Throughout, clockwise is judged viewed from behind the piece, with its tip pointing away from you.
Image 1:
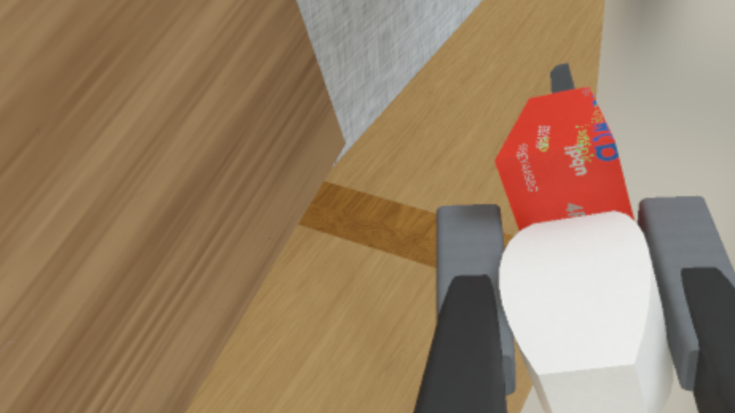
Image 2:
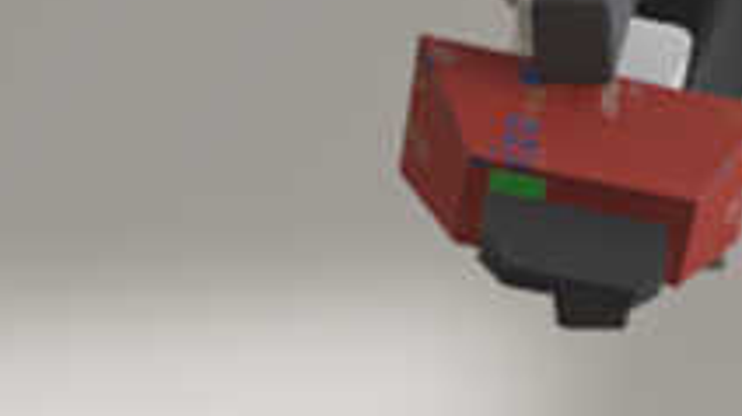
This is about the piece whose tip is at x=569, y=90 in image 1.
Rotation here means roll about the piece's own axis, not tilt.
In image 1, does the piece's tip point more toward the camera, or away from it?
away

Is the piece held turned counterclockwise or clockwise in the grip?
counterclockwise
